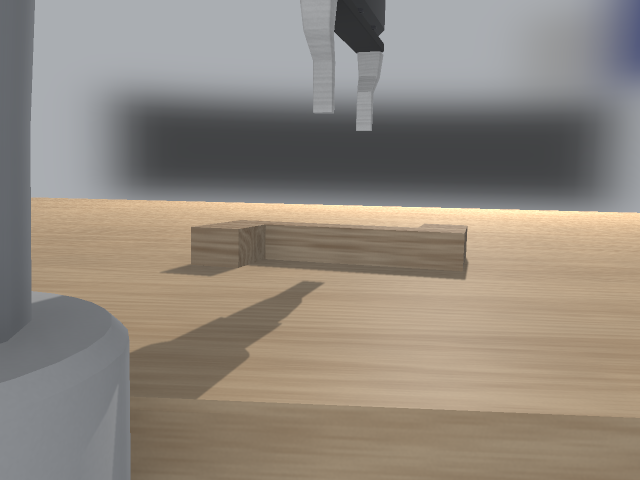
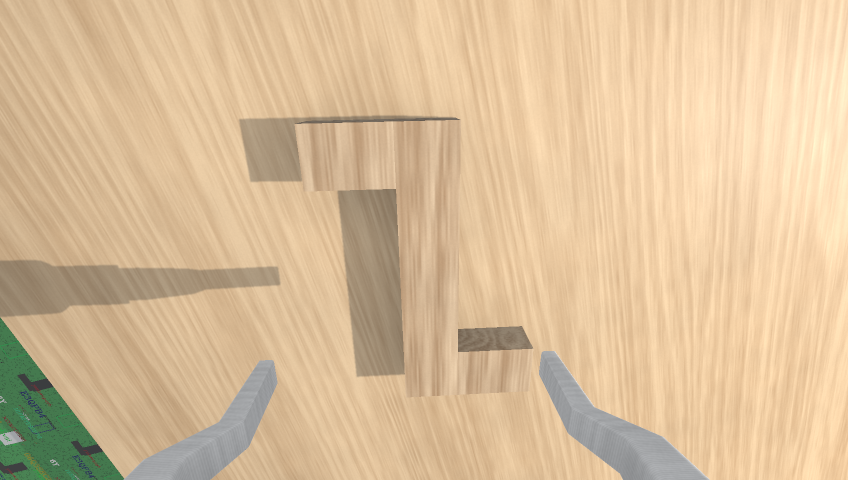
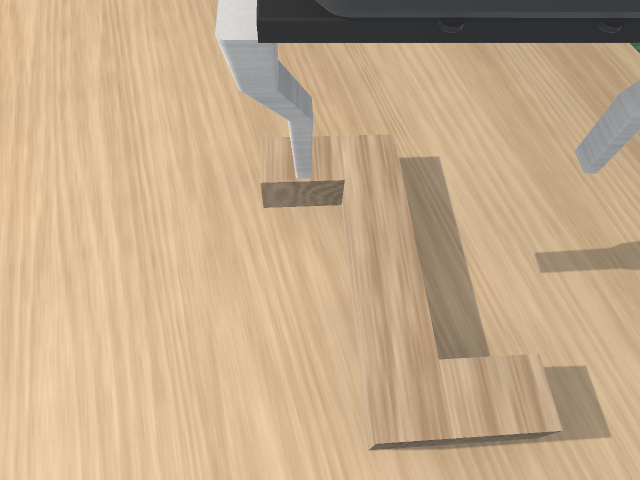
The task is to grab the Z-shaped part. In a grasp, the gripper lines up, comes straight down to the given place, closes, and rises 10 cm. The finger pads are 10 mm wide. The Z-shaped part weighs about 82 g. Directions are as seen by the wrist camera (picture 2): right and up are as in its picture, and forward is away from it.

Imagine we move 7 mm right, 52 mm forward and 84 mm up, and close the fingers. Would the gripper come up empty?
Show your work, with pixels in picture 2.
Open fingertips: (333, 154) and (521, 153)
Their height above the table: 4 mm
Way in: a finger hits the Z-shaped part at (326, 172).
Answer: Yes.

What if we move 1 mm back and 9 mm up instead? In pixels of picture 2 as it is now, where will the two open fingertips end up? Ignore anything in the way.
(274, 345) and (541, 336)

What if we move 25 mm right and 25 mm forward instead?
(363, 350) and (582, 343)

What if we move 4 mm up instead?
(275, 361) and (540, 353)

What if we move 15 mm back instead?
(255, 390) and (555, 379)
